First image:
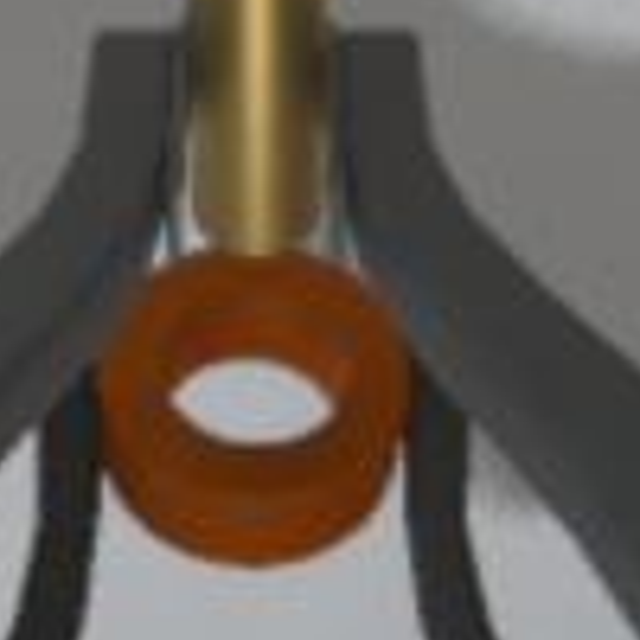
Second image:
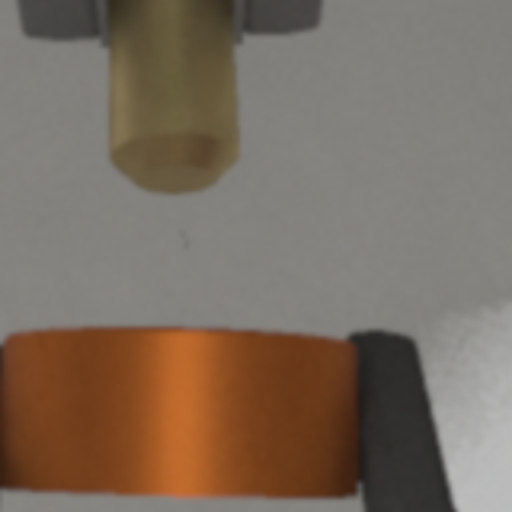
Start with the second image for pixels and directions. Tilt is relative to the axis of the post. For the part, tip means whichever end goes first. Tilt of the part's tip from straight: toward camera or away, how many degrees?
Toward, 10.1°
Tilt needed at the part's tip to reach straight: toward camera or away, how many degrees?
Away, 10.1°
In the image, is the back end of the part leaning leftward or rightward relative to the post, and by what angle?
Leftward, 2.9°
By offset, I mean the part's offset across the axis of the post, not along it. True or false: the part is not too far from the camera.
True
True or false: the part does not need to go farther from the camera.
False
